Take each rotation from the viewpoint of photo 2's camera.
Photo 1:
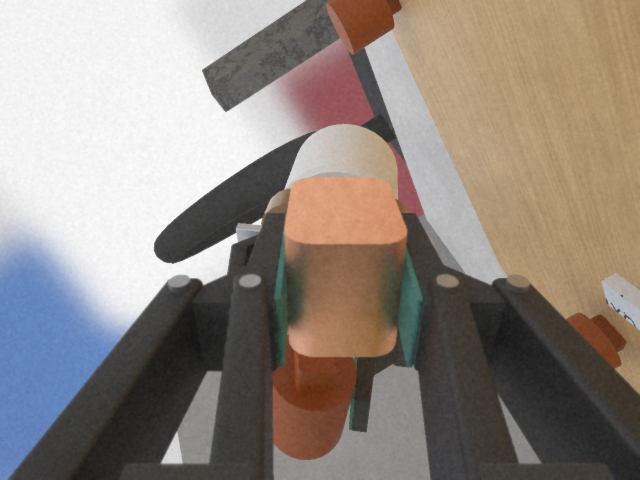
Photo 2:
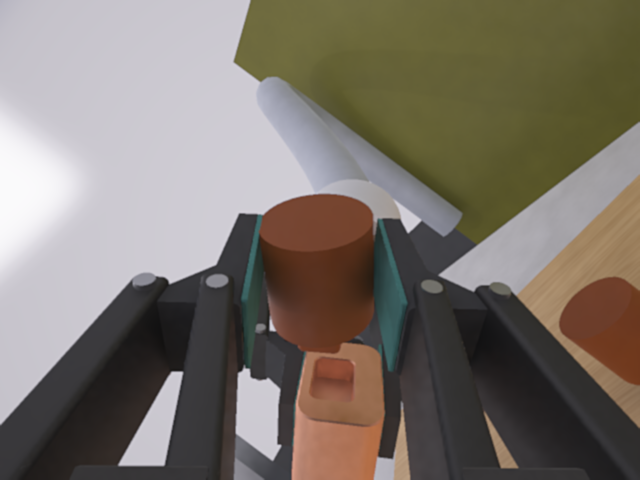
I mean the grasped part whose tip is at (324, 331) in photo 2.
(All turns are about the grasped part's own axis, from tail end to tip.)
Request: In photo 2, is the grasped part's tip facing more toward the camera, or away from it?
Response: away

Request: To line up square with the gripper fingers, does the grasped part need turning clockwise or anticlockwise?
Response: anticlockwise
